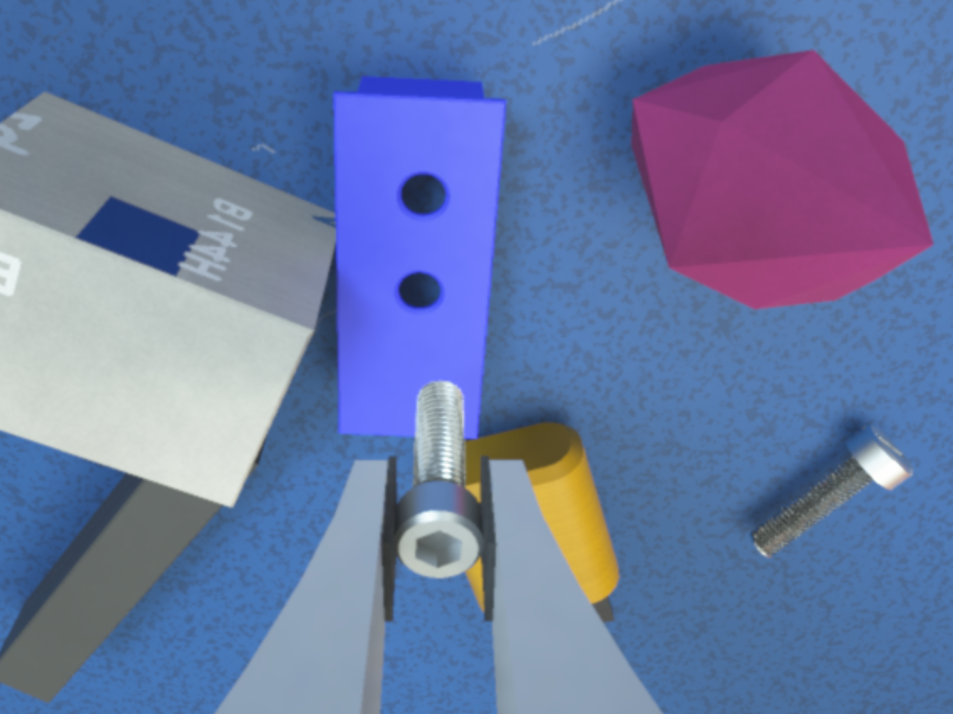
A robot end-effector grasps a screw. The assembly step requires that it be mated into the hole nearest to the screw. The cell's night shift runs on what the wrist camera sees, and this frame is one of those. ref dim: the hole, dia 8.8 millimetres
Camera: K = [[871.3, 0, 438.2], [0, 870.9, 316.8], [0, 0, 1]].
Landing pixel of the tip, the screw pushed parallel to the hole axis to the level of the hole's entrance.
[440, 303]

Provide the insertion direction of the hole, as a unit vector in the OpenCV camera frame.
[0.00, -0.51, 0.86]

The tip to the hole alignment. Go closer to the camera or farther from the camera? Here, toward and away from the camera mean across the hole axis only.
Closer

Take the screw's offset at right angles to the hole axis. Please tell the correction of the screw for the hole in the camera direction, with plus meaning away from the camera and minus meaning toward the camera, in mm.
-2 mm

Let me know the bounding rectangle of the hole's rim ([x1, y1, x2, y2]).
[398, 274, 440, 311]

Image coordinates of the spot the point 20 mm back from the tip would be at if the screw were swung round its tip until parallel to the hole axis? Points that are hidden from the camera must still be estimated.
[439, 475]

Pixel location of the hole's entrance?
[419, 293]

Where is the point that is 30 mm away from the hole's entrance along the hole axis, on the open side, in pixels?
[415, 376]

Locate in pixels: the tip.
[440, 397]

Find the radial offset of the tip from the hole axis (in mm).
5
